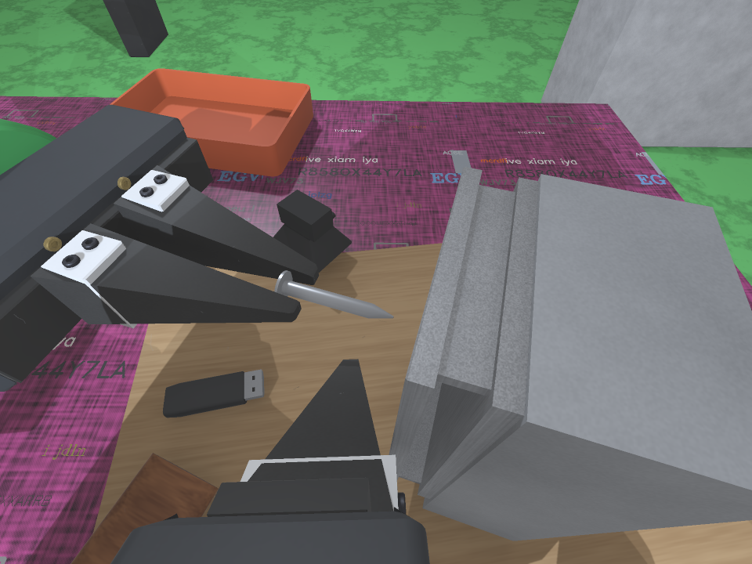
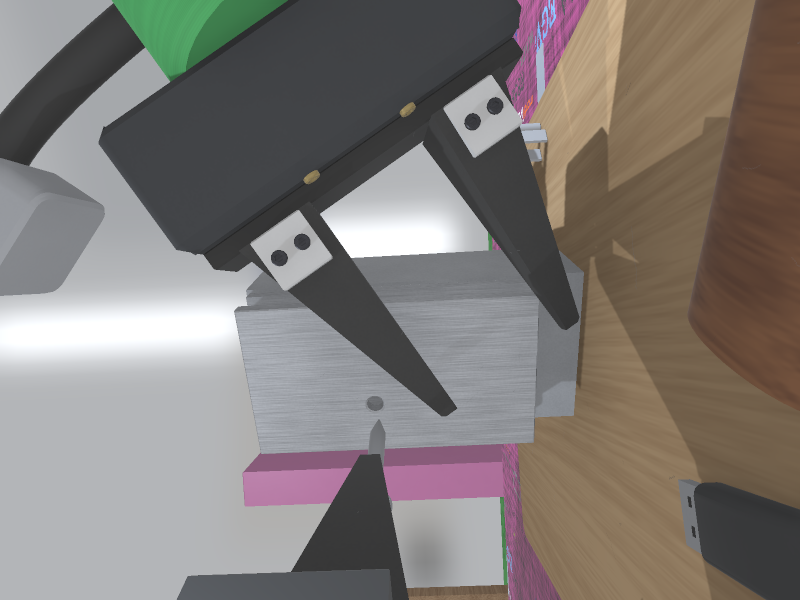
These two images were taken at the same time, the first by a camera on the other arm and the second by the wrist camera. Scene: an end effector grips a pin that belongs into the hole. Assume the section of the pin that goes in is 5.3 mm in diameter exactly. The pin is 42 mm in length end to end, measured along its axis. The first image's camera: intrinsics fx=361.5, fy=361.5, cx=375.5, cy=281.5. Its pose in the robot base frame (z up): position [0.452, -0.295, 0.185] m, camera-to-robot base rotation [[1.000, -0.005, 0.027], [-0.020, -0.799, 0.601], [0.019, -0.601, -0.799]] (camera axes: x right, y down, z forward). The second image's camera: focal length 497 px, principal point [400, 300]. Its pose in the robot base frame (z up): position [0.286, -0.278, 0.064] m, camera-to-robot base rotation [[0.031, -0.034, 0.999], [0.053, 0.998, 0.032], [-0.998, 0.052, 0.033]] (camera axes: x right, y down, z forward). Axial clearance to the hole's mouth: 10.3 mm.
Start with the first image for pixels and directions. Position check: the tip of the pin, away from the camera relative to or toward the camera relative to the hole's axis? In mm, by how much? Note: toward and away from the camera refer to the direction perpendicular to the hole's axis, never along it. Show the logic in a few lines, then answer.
The first image: tip at [393, 317], hole at [423, 322]
The second image: tip at [379, 420], hole at [375, 404]
Let g be the gap along the axis, d the offset away from the first image's camera, and s the offset downward in the first image
s ≈ 1.0 mm
In the first image it looks 10.3 mm out along the axis: 1.0 g - 0.01 d = 10.3
In the second image it looks 2.0 mm across the axis (right is positive): 0.93 d + 0.37 s = 2.0
Solving: g = 10.3 mm, d = 1.8 mm
Answer: Away, 1.8 mm
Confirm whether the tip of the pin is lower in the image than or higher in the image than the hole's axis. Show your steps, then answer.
Tip at [393, 317], hole at [423, 322]
Gap along the axis ≈ 10.3 mm
Pushed straight in, it lands at [423, 325]
Its miss has a component of 3.0 px down in the image
Scale that way ≈ 3.0 px/mm
Offset = 3.0 / 3.0 = 1.0 mm
Answer: Lower
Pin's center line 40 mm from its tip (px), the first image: [286, 287]
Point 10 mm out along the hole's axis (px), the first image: [394, 314]
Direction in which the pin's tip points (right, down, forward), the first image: [0.95, 0.25, -0.17]
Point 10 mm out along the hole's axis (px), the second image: [373, 419]
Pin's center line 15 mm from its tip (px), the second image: [376, 446]
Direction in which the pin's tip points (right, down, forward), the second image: [0.01, -0.35, 0.93]
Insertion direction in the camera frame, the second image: [0.01, -0.35, 0.94]
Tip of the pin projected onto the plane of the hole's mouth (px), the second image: [380, 404]
